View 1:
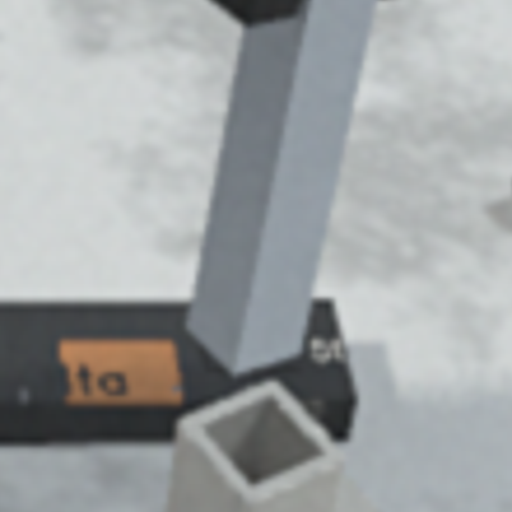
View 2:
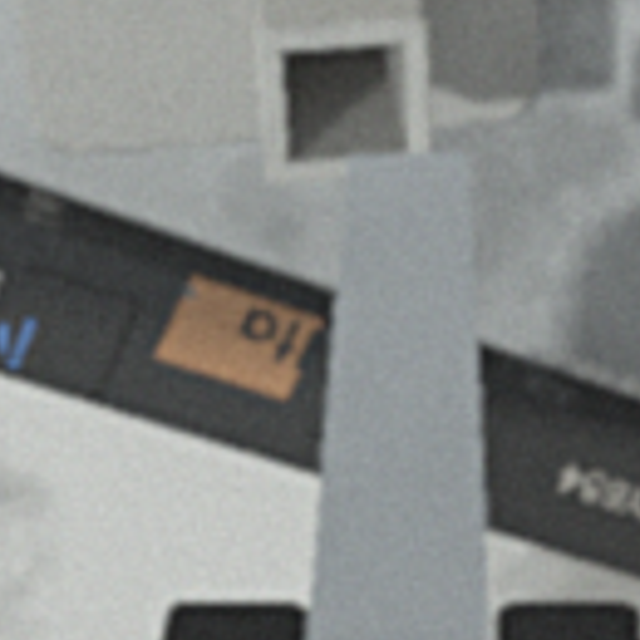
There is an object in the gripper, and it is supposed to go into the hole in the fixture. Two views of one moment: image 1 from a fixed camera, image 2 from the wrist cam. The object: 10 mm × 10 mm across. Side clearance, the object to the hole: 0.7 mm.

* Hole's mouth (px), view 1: (261, 439)
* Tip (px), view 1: (242, 339)
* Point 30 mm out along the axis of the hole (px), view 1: (291, 271)
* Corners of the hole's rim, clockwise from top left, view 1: (199, 425), (271, 394), (324, 453), (251, 486)
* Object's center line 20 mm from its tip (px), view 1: (269, 208)
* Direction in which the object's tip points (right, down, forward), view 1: [-0.08, 0.85, 0.52]
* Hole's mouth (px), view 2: (346, 104)
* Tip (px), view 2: (410, 205)
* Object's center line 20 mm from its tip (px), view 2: (407, 344)
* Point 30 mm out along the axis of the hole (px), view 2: (371, 252)
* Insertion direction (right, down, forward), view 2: [-0.14, -0.35, 0.92]
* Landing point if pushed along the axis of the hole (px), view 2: (390, 120)
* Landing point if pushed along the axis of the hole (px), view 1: (226, 440)

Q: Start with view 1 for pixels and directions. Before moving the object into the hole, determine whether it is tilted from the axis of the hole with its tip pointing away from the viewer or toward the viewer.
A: Toward

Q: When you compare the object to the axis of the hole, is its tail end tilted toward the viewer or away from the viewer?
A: Away

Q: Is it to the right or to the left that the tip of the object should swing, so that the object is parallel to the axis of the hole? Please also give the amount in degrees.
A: Right, 2 deg

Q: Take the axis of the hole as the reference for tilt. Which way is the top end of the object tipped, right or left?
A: It's tipped right.

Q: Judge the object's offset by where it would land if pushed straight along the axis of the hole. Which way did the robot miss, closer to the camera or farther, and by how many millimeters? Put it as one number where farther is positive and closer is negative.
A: -1.4 mm

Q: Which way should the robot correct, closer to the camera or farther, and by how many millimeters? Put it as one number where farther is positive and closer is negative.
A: +1.4 mm

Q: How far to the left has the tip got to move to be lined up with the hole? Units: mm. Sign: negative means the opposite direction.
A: -4.4
